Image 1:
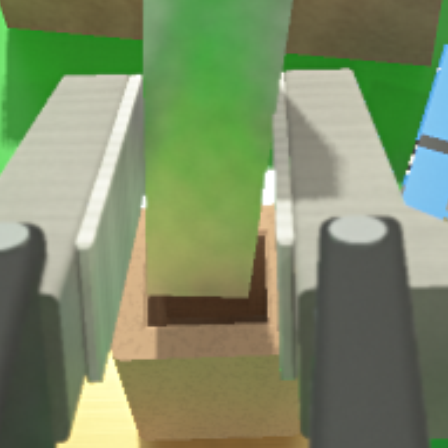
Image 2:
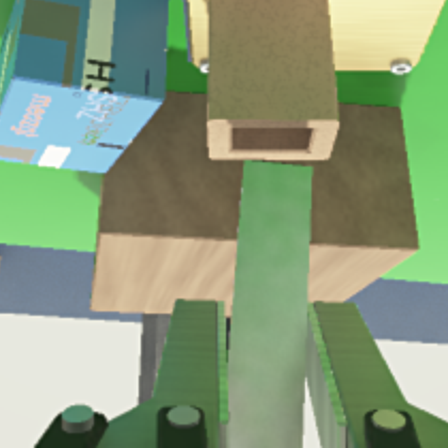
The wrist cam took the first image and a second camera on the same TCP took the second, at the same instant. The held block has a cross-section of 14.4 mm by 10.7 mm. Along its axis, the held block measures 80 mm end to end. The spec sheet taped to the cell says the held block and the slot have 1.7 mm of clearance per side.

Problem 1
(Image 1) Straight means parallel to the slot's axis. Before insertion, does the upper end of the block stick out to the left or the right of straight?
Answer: right
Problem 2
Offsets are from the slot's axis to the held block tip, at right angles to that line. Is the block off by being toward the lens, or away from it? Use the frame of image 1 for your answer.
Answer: Toward the lens, 0.7 mm.
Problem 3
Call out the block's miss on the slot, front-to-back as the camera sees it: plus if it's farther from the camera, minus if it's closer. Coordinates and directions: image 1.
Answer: -0.7 mm
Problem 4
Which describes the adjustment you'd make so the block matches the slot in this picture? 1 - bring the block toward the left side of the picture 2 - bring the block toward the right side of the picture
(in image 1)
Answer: 2
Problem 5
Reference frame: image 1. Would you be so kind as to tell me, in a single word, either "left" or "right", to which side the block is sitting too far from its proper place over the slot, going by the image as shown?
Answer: left
